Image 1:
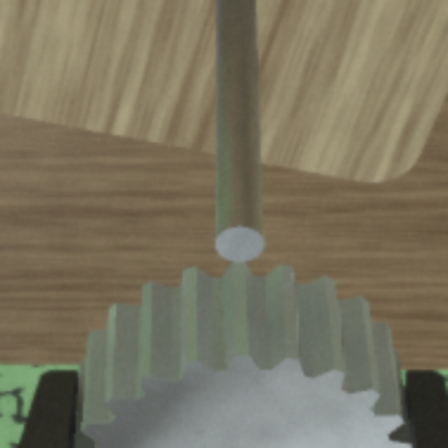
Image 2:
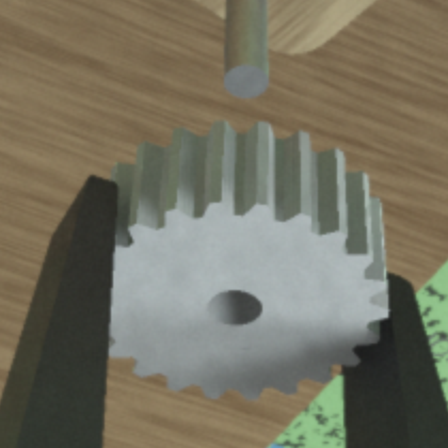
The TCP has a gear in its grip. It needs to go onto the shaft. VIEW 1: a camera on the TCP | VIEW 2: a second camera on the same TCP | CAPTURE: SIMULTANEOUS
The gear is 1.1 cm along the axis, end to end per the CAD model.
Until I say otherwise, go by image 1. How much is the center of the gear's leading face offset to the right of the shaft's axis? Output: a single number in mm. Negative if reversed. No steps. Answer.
0

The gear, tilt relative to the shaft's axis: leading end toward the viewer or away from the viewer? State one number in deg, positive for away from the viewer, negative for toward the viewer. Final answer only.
0

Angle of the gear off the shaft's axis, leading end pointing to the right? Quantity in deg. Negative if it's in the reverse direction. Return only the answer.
-1

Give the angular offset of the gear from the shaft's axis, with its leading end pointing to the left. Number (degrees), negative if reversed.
1

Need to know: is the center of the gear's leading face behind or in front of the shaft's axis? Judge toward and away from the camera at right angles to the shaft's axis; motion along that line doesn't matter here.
In front

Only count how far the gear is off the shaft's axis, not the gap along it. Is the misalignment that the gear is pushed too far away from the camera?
No
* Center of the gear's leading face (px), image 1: (239, 374)
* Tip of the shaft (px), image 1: (239, 244)
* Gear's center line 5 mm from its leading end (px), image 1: (241, 414)
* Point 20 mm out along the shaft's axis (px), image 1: (241, 384)
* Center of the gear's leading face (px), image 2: (238, 224)
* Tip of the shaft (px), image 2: (246, 81)
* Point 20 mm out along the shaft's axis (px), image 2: (245, 206)
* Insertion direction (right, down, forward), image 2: [0.01, -0.63, 0.78]
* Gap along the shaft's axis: 21 mm
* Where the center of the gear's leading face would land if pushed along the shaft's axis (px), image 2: (239, 94)
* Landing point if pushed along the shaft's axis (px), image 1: (237, 229)
